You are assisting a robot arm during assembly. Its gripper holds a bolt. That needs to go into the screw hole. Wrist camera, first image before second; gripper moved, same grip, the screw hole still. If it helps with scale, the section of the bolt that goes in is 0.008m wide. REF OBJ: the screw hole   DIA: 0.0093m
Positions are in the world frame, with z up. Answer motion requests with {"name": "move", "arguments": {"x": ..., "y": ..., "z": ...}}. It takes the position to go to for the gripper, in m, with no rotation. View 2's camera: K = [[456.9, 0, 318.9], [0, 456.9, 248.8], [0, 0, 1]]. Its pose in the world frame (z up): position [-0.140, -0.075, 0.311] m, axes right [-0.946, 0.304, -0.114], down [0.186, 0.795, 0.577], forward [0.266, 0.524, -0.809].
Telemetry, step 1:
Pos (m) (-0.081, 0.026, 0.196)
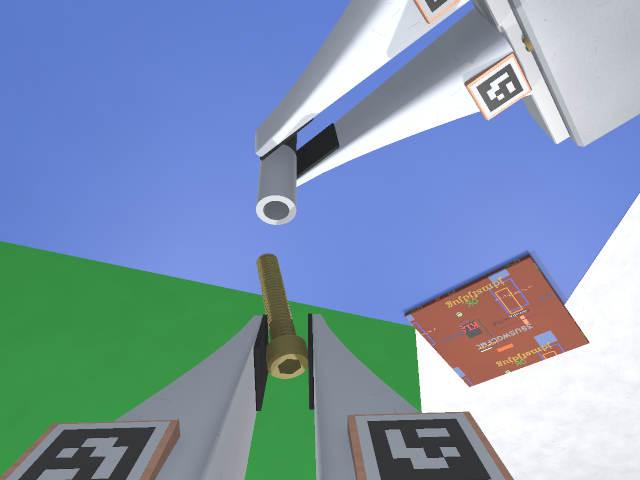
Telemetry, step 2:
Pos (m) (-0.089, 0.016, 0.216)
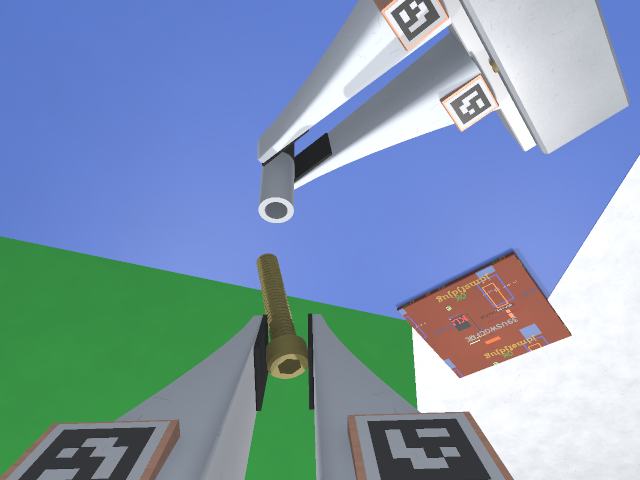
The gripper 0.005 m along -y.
{"name": "move", "arguments": {"x": -0.089, "y": 0.011, "z": 0.216}}
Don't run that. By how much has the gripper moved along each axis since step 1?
(-0.008, -0.010, 0.020)
